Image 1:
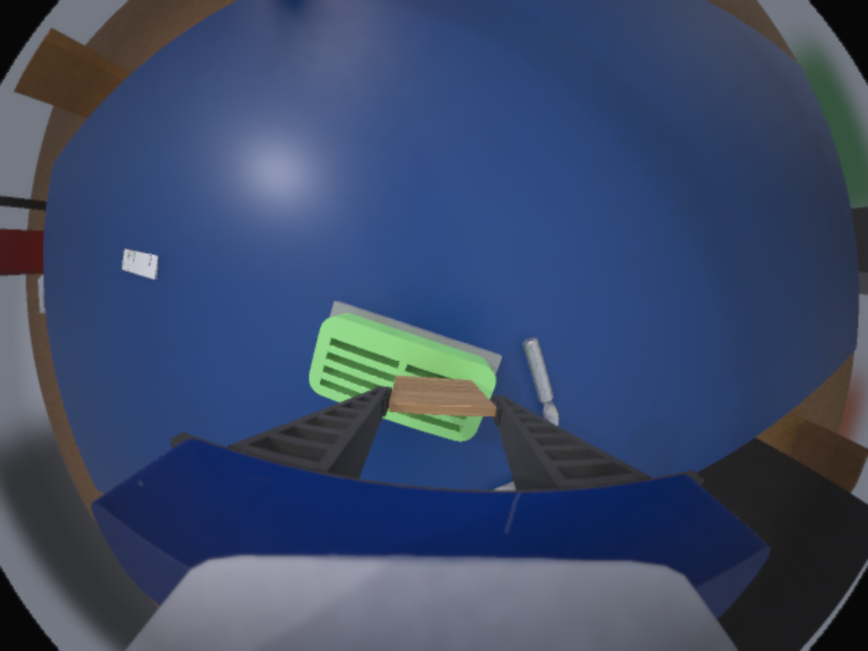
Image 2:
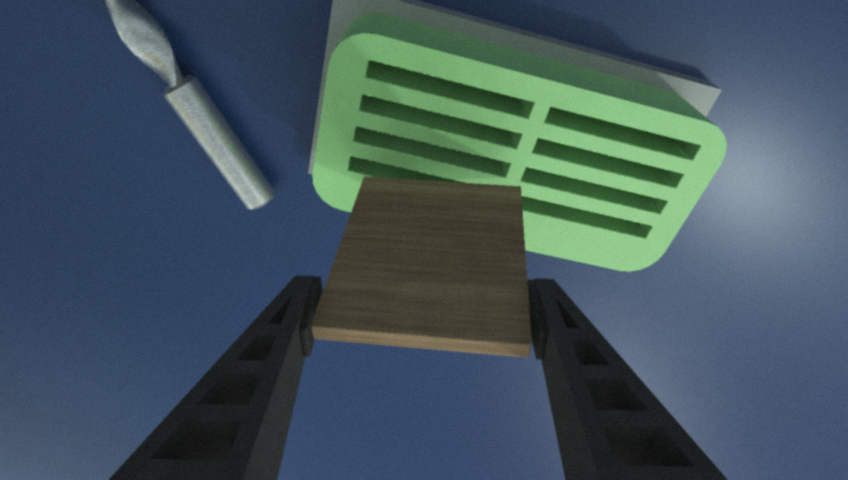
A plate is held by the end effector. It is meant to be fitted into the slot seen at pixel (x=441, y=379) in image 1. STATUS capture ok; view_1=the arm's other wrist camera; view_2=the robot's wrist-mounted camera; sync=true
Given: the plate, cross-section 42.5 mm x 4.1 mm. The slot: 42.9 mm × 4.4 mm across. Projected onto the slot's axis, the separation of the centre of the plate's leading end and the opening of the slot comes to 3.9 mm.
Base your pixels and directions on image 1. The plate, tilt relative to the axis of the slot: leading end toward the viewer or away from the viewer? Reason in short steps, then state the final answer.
If it were straight, the plate would be seen about 17° from end-on
It's seen about 13° from end-on
Its rear end leans 17 - 13 = 4° toward the viewer, so its leading end points away from the viewer
So: away
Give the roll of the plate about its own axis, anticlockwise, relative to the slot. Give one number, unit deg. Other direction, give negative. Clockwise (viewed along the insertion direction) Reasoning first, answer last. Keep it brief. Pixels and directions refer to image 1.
Across its leading end, its midline runs from (395, 378) to (470, 383)
Matched to the slot, that would run from (397, 369) to (468, 391)
So it's rolled about 14° anticlockwise
So: 14
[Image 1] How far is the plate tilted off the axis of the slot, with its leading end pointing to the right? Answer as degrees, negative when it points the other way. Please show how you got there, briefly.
Leading end at (433, 381)
50 mm back along its center line: (442, 407)
If it were straight, that would be at (429, 417)
The difference has a component of 12.2 px to the right
At about 2.48 px/mm, that's 12.2 / 2.48 = 4.9 mm
Its rear end leans asin(4.9 / 50) = 6° that way, so its leading end points to the left
So: -6
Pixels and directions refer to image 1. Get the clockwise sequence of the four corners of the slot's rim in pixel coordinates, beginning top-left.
(407, 364), (478, 387), (475, 393), (404, 371)
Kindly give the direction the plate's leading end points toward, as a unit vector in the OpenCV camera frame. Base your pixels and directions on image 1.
[-0.08, -0.04, 1.00]
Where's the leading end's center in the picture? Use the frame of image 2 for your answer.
(441, 187)
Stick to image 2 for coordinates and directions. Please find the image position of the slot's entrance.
(424, 180)
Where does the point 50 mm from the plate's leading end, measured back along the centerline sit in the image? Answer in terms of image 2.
(421, 327)
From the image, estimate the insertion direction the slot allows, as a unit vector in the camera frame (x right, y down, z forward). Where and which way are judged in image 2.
[0.01, -0.57, 0.82]
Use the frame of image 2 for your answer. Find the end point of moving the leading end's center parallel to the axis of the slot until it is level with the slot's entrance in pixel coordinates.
(441, 180)
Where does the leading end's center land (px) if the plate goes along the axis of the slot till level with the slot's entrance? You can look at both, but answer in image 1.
(433, 379)
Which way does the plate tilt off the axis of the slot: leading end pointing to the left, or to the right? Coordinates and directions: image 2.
right
